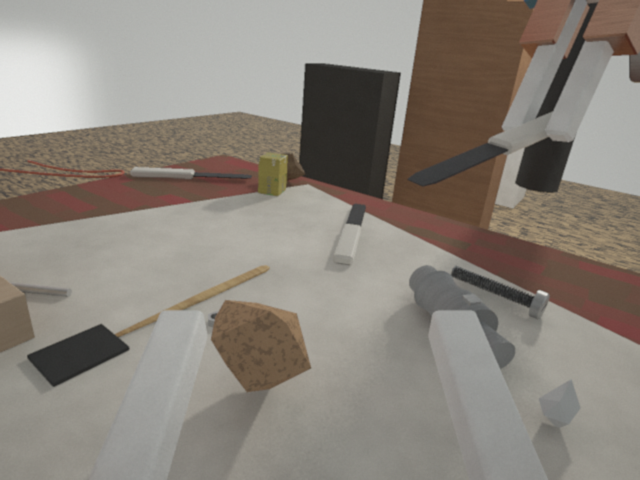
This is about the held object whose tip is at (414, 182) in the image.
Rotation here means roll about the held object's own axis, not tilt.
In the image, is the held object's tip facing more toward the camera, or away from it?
toward

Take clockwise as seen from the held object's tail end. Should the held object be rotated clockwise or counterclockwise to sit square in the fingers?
clockwise

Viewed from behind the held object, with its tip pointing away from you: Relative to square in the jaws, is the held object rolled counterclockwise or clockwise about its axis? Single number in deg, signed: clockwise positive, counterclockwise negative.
-9

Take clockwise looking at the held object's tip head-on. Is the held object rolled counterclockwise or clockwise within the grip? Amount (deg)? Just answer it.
clockwise, 9°
